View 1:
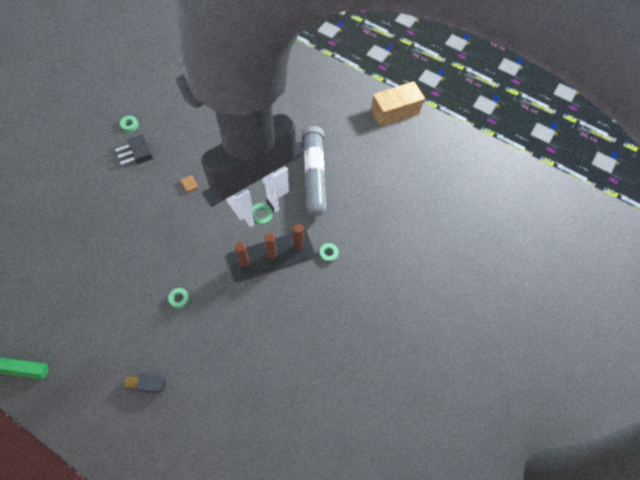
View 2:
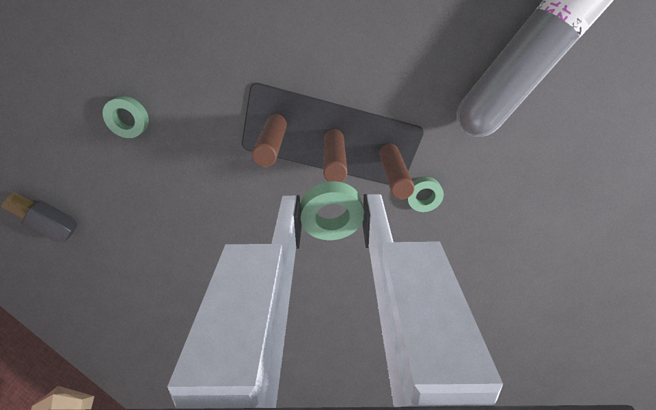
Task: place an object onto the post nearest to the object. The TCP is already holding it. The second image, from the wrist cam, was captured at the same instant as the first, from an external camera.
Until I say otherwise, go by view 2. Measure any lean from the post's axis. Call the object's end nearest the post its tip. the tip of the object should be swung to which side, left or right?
right

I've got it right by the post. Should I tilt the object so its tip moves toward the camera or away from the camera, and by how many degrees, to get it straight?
Tip away from the camera, 9°

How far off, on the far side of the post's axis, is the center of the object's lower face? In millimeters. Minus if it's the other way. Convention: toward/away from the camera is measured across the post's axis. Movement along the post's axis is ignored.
-7.8

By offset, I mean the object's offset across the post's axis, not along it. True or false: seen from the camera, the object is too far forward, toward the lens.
True

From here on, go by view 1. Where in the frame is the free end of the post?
(269, 237)

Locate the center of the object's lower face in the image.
(261, 215)

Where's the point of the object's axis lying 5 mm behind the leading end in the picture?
(261, 213)

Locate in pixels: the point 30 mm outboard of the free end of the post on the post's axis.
(267, 225)

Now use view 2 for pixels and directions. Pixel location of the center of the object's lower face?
(330, 206)

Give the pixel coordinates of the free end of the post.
(335, 173)

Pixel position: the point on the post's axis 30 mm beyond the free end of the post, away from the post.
(336, 203)

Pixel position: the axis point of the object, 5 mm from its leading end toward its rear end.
(332, 214)

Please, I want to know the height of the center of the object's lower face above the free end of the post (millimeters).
45.1 mm

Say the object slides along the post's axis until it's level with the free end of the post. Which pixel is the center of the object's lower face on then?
(330, 159)

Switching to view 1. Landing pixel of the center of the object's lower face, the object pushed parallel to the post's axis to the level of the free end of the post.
(264, 233)

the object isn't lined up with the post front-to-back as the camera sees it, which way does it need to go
forward, toward the camera

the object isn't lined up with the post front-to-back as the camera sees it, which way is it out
back, away from the camera
